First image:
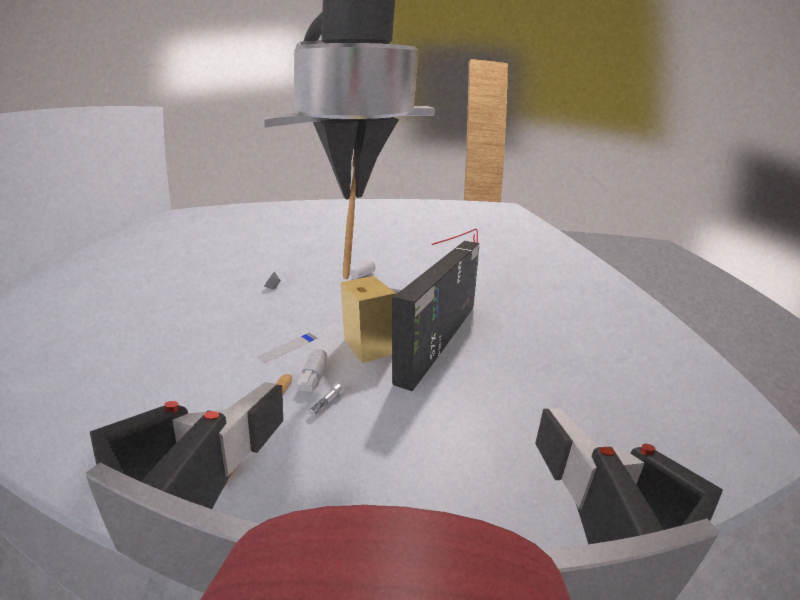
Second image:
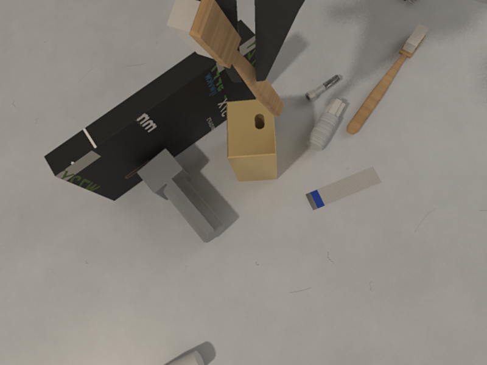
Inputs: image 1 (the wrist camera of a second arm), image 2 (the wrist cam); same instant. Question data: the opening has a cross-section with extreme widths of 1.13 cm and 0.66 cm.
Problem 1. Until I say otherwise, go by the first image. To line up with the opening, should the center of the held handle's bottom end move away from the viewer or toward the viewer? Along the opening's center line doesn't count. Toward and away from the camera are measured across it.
Away
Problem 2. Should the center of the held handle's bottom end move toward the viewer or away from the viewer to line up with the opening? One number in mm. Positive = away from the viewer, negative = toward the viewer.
+5.2
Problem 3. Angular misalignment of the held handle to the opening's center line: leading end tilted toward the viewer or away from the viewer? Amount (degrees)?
Toward, 17.2°
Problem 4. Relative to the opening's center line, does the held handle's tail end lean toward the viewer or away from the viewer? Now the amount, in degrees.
Away, 17.2°
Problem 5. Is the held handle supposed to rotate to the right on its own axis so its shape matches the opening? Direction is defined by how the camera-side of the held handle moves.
Yes
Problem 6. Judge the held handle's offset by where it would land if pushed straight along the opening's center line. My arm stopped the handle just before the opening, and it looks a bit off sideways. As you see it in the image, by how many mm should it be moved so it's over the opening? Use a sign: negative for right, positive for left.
-12.2 mm
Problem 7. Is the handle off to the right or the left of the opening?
It's off to the left.
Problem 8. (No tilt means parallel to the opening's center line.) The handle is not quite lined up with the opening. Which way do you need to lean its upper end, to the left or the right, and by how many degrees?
To the left, 6.6°
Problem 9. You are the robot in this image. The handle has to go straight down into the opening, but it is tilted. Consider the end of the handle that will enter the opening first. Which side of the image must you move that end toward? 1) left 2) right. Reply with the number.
2
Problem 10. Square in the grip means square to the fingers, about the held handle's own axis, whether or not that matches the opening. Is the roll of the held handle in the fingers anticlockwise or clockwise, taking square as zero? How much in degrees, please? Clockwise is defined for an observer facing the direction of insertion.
Clockwise, 25.1°
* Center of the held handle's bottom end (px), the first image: (345, 279)
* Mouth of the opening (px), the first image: (361, 289)
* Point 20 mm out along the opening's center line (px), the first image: (360, 266)
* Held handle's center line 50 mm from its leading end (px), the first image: (350, 215)
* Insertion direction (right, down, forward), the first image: [-0.02, 0.91, 0.42]
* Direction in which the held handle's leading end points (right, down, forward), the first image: [-0.08, 0.99, 0.12]
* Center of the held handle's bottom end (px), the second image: (279, 110)
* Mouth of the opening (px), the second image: (259, 121)
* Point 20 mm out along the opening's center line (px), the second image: (257, 106)
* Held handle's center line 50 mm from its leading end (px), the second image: (258, 85)
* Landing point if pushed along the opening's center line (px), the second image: (279, 119)
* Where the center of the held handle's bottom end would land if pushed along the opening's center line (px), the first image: (346, 293)
